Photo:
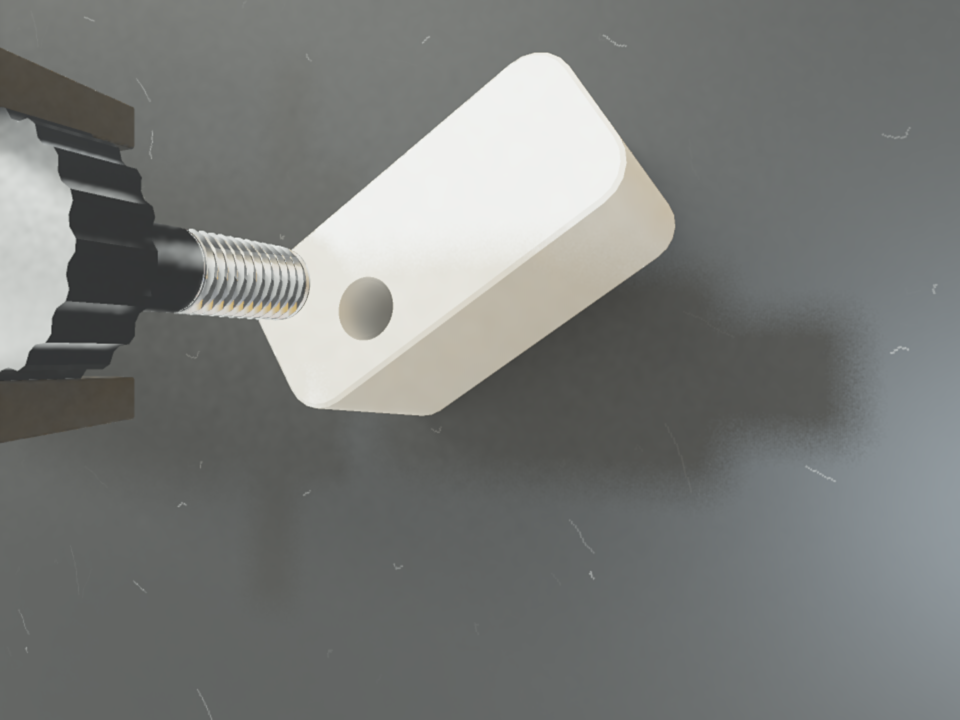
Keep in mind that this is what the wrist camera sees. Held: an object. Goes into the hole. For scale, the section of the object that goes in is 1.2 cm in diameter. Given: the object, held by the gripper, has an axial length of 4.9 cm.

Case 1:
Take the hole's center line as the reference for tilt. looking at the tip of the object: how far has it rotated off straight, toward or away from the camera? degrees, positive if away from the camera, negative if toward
+2°
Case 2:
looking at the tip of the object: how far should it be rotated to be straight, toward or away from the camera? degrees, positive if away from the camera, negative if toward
-2°
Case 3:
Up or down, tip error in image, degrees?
Up 6°
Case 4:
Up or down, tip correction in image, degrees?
Down 6°
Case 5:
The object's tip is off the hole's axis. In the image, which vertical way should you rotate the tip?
Down
